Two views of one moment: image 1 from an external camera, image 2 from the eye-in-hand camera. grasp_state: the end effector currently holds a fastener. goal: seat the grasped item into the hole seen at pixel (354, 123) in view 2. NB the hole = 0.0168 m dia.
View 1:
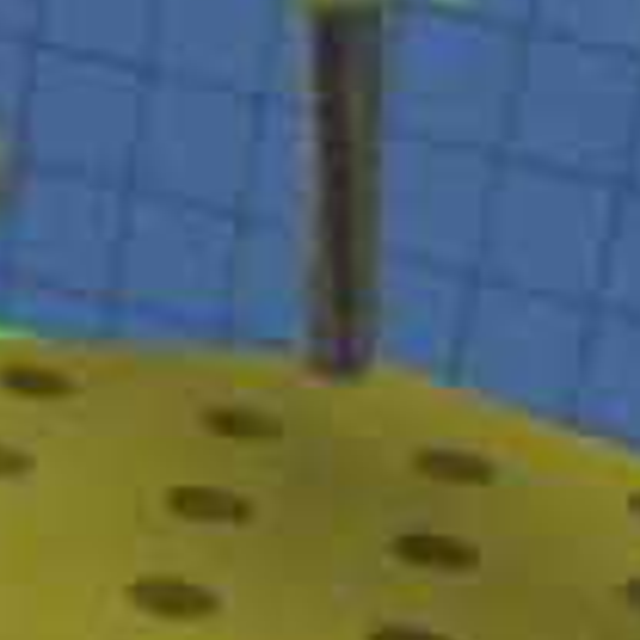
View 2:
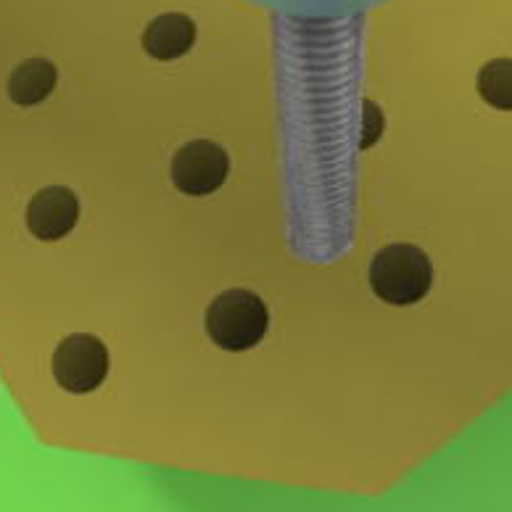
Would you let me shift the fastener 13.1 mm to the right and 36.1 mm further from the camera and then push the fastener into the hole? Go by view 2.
Not yet. Swing the fastener's back end 6° to the left and 15° nearer to the camera, pivoting on its tip. Then make that move, and guide it straight in.
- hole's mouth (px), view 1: (209, 505)
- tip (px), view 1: (338, 363)
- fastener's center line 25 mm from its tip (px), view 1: (339, 253)
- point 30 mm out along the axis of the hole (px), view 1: (235, 358)
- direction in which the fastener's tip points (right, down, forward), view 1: [0.06, 0.75, 0.66]
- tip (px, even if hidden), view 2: (320, 236)
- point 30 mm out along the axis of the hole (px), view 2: (349, 72)
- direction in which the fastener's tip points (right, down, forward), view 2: [0.02, 0.47, 0.88]
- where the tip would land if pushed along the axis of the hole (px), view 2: (326, 258)
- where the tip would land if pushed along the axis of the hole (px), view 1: (320, 457)
